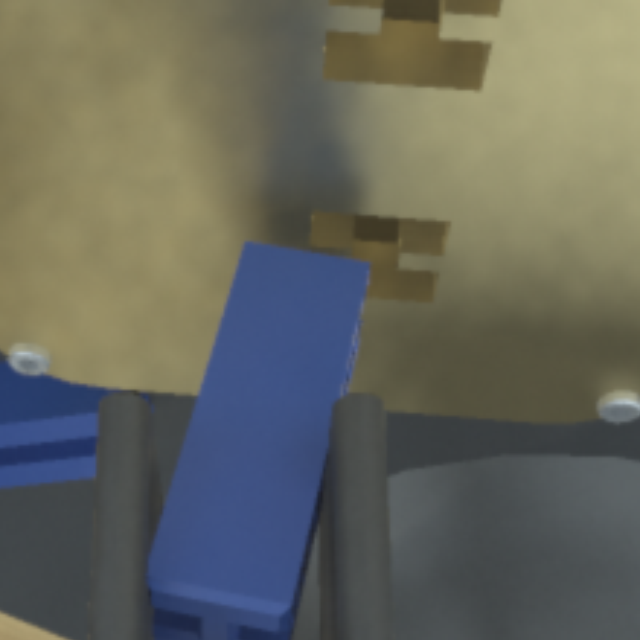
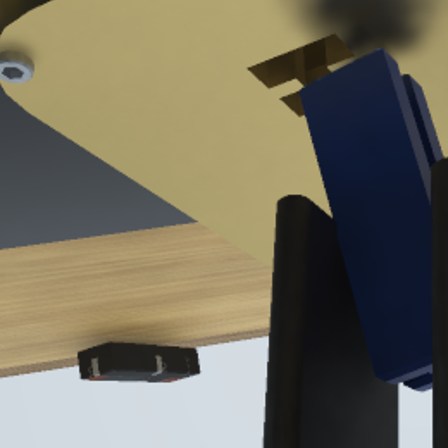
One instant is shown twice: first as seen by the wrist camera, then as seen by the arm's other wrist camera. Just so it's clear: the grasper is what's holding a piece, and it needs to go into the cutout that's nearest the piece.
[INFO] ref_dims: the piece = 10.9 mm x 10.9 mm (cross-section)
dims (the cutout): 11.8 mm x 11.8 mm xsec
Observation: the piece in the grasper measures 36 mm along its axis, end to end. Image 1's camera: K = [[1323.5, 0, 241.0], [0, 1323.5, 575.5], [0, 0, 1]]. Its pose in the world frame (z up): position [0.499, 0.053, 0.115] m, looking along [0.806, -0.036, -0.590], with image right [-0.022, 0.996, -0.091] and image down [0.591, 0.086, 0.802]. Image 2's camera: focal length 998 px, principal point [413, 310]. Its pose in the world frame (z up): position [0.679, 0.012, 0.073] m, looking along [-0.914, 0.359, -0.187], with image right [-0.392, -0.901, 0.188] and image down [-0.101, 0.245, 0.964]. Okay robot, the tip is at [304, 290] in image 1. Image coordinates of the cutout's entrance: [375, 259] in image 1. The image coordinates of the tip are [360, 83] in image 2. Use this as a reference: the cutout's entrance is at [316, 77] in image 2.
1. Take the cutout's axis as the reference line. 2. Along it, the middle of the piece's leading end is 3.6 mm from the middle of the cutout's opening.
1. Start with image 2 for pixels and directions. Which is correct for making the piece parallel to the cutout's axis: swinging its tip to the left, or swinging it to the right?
Right

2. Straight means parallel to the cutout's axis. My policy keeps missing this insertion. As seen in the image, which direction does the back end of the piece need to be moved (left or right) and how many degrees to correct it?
Left, 10 degrees

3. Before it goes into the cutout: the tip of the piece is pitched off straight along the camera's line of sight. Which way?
Toward the lens
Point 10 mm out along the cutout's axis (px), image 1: [369, 354]

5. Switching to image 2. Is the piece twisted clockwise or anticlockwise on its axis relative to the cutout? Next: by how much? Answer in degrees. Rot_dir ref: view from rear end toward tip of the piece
0°
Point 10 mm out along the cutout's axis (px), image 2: [321, 149]
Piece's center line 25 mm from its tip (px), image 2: [417, 279]
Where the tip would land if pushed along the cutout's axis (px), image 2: [358, 58]
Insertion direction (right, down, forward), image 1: [0.09, -0.91, 0.39]
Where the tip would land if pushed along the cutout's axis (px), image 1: [307, 257]

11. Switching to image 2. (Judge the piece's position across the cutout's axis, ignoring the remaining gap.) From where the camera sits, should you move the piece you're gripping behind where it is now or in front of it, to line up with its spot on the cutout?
Behind

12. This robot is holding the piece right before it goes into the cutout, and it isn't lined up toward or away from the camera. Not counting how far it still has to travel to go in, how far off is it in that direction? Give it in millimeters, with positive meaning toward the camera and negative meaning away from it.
+3.2 mm

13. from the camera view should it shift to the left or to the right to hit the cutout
to the left

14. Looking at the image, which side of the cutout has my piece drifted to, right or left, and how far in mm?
Right, 5.1 mm

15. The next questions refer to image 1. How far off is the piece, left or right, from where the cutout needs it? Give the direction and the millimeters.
6.0 mm left

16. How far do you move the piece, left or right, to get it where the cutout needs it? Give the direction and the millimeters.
6.0 mm right
